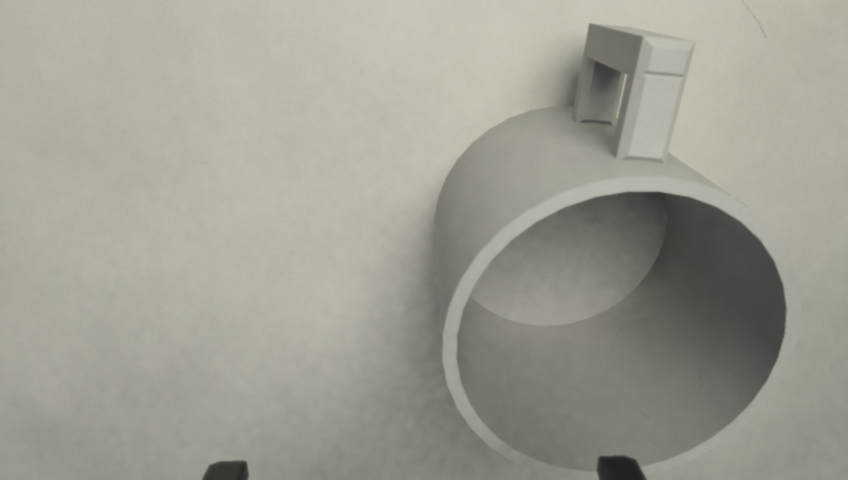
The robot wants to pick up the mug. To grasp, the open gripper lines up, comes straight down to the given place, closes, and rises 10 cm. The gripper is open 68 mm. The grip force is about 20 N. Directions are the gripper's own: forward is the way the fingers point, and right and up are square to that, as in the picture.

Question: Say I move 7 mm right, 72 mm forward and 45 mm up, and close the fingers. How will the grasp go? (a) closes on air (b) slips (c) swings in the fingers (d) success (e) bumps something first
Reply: e

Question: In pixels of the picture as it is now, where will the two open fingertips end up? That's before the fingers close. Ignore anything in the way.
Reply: (320, 147) and (567, 145)

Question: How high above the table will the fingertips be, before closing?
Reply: 43 mm
